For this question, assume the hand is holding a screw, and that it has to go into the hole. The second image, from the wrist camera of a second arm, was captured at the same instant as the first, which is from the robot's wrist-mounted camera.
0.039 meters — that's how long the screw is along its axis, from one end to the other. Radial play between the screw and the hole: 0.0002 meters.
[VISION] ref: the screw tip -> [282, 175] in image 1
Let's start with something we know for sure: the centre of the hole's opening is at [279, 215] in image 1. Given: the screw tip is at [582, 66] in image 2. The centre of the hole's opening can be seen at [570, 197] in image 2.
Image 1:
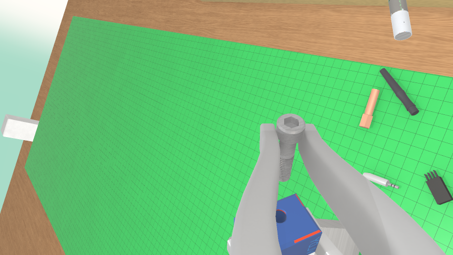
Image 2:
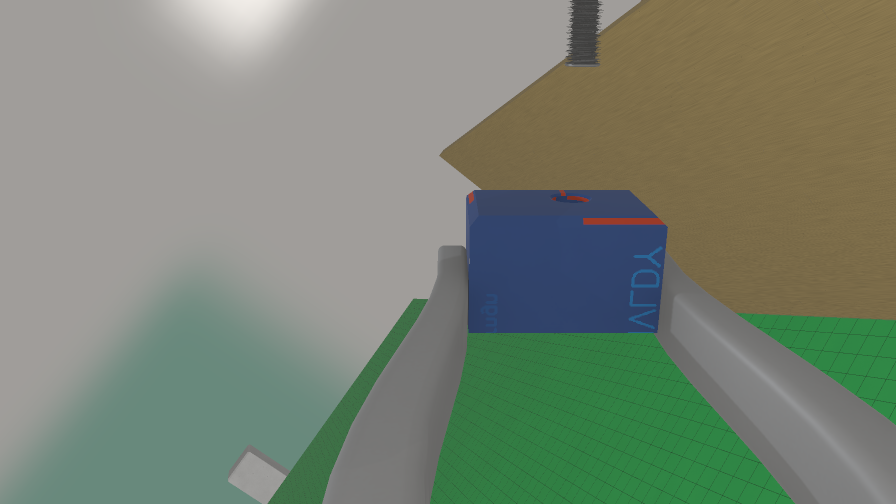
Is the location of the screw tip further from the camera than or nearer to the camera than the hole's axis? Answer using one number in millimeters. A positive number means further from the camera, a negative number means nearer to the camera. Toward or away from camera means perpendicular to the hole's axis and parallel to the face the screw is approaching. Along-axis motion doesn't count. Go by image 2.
6.3

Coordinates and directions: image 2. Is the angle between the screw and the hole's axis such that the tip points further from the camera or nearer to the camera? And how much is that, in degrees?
0 degrees

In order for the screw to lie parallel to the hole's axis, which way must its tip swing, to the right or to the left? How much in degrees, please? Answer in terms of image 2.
0 degrees

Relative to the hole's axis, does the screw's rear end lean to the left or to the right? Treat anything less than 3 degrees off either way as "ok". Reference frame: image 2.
ok

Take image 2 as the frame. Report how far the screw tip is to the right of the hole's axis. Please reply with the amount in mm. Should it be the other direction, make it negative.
1.0
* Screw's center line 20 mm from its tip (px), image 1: [286, 150]
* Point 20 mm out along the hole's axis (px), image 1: [282, 195]
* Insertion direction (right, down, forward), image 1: [0.01, 0.69, 0.72]
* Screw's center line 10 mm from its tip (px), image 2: [585, 18]
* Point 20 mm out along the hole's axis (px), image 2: [575, 107]
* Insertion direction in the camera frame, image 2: [0.00, 0.95, 0.31]
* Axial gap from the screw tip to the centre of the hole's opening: 28.2 mm
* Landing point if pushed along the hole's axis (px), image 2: [575, 191]
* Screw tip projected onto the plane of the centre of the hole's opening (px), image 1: [277, 205]
